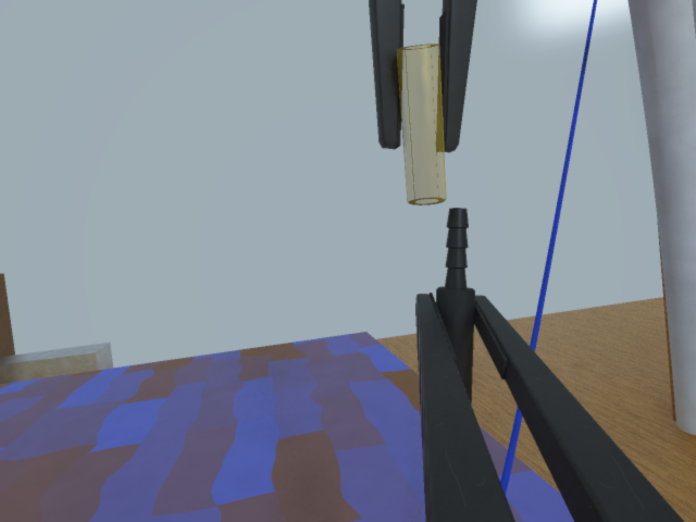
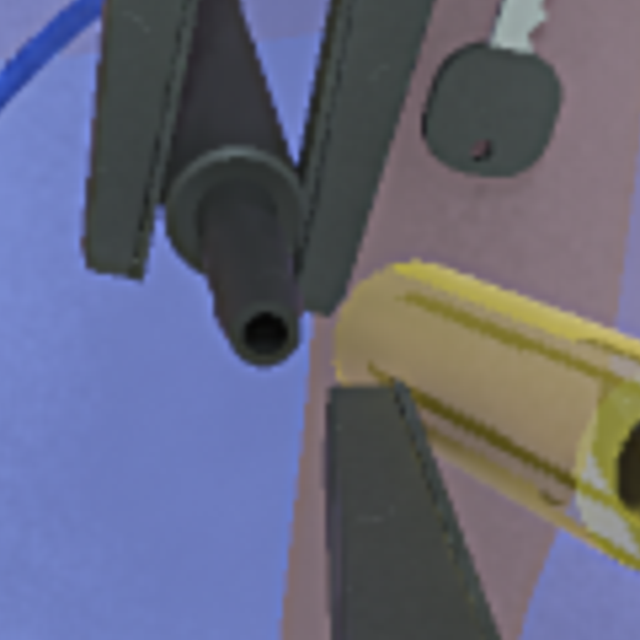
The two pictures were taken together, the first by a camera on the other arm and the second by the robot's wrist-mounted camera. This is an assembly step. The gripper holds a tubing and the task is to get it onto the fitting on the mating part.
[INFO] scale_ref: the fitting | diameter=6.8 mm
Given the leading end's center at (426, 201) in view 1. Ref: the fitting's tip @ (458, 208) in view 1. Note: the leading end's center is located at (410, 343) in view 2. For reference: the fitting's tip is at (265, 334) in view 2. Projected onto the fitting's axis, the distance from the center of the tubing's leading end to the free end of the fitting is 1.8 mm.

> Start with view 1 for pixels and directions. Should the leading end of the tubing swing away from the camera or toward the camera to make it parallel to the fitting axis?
toward

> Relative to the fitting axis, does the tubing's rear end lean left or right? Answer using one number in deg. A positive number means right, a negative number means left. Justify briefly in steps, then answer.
Leading end at (426, 201)
30 mm back along its center line: (420, 98)
If it were straight, that would be at (429, 101)
The difference has a component of 7.8 px left
At about 3.43 px/mm, that's 7.8 / 3.43 = 2.3 mm
Its rear end leans asin(2.3 / 30) = 4° that way, so its leading end points right
So: -4

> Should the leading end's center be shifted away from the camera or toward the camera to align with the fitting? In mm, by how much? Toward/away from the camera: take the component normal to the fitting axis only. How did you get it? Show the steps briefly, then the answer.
View 1: leading end at (426, 201), fitting at (458, 208)
View 2: leading end at (410, 343), fitting at (265, 334)
Let g be the gap along the axis, d the offset away from view 1's camera, and s the offset to the right in view 1
s ≈ -9.5 mm
In view 1 it looks 2.1 mm out along the axis: 1.0 g - 0.07 d = 2.1
In view 2 it looks 3.2 mm out along the axis: 0.4 g + 0.73 d - 0.56 s = 3.2
Solving: g = 1.8 mm, d = -3.9 mm
So: away, 3.9 mm
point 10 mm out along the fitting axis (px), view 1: (459, 175)
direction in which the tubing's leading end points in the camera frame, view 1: [0.10, 0.95, 0.29]
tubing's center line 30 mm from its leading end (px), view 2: (577, 423)
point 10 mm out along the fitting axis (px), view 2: (279, 390)
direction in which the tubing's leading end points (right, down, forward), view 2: [-0.15, -0.14, 0.98]
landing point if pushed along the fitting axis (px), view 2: (406, 333)
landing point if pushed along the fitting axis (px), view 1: (426, 207)
